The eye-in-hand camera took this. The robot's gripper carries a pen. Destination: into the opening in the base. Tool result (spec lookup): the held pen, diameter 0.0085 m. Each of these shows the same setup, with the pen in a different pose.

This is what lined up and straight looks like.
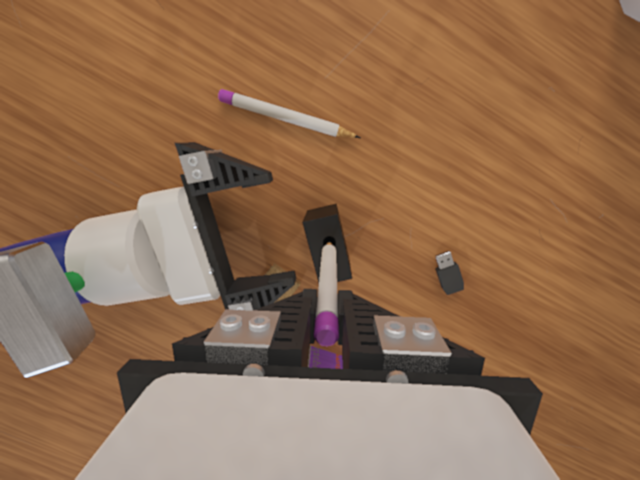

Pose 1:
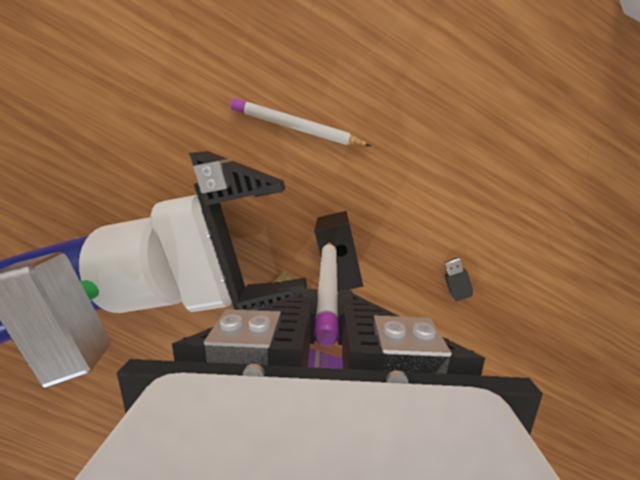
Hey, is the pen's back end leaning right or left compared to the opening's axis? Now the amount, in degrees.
0°

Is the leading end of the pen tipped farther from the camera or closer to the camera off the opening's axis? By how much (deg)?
0°

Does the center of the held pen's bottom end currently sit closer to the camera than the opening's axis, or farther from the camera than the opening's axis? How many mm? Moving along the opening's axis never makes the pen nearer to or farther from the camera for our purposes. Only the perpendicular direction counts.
closer, 6.2 mm

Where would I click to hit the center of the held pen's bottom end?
(329, 242)

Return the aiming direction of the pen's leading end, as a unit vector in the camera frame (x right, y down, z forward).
[0.04, -0.29, 0.96]

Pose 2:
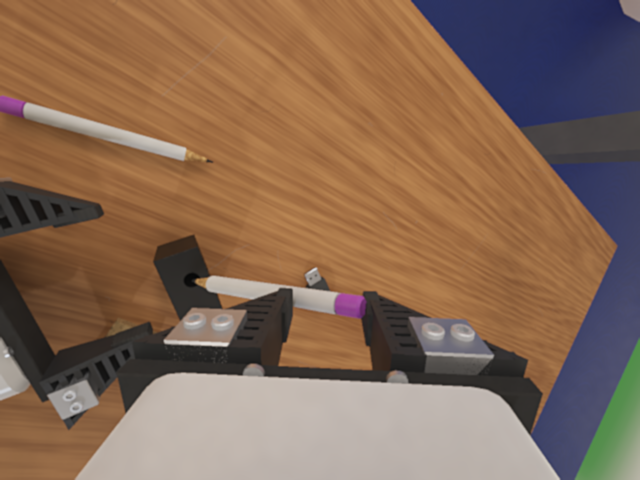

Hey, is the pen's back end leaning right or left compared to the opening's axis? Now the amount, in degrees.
right, 32°

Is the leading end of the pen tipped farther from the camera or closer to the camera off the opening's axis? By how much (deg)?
farther, 5°

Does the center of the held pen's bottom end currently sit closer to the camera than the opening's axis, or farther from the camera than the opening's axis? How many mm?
closer, 1.6 mm

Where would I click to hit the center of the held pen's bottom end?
(192, 280)

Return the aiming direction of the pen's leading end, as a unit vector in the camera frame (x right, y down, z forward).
[-0.84, -0.02, 0.54]

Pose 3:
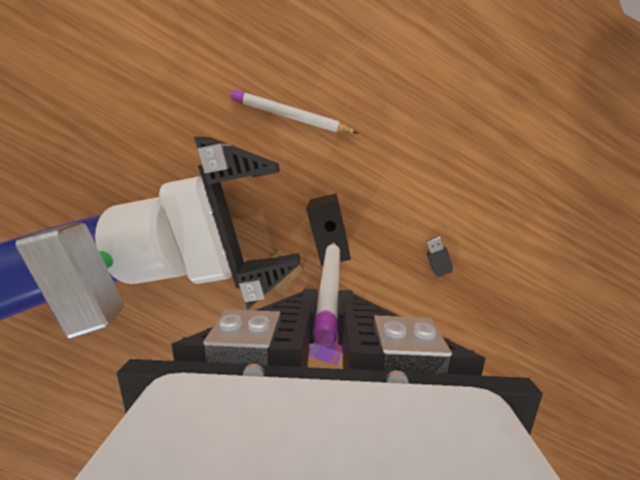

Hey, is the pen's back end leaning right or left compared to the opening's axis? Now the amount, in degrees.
left, 2°

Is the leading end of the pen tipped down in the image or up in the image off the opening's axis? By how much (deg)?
0°

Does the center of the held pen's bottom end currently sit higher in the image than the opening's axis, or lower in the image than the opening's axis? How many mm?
lower, 4.7 mm

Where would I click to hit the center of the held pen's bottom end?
(333, 242)

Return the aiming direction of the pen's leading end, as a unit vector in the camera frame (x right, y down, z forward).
[0.07, -0.29, 0.95]

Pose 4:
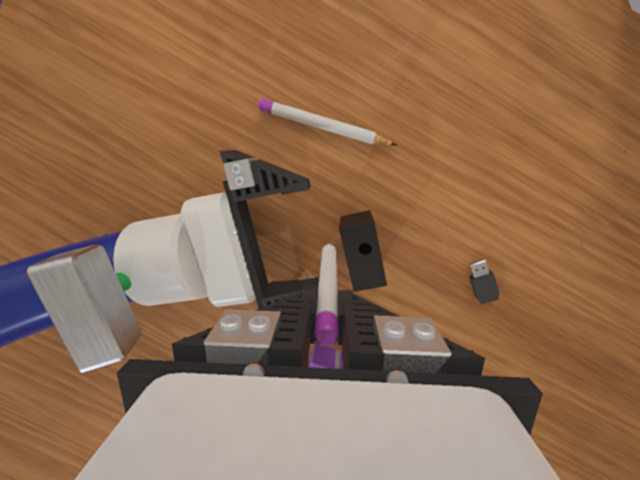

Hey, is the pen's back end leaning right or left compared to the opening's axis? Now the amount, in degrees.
right, 3°

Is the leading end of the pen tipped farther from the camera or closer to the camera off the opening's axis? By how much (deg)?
closer, 1°

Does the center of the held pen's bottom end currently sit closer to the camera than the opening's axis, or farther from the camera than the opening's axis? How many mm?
closer, 5.1 mm

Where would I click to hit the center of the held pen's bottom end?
(329, 242)

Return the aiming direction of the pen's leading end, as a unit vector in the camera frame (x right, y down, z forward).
[0.04, -0.29, 0.96]
